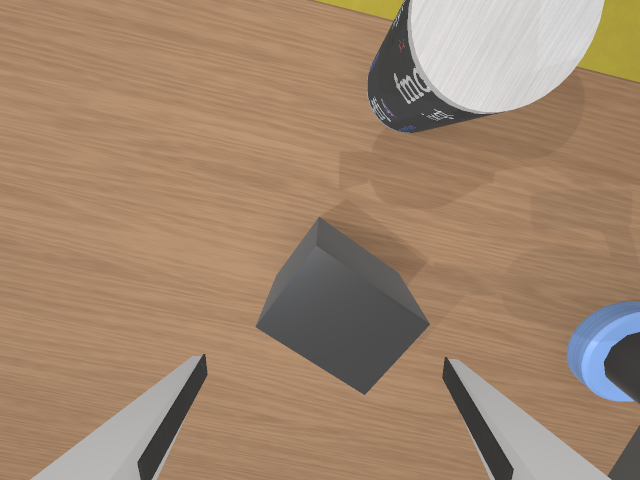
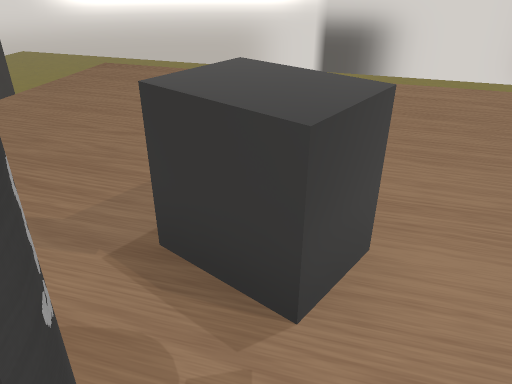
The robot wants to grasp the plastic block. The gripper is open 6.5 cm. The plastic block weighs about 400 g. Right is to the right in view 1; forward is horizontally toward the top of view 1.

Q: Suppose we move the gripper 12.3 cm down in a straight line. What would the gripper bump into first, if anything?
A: Nothing
